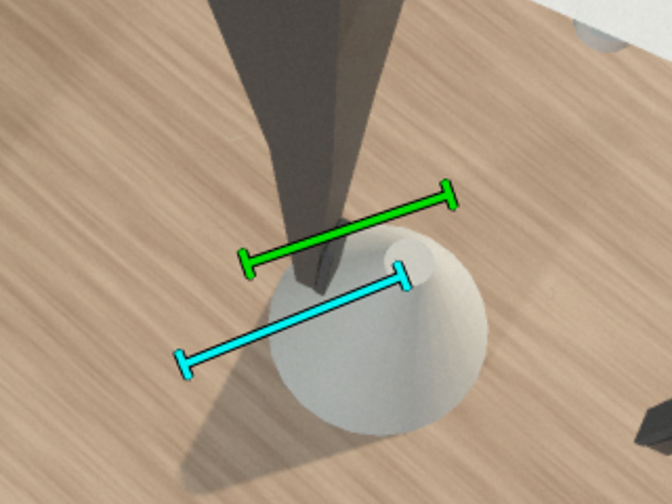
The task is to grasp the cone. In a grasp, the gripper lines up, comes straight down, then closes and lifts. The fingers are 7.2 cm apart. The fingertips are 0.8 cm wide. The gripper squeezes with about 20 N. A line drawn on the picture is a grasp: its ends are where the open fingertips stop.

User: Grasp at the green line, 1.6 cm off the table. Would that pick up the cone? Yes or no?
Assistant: No
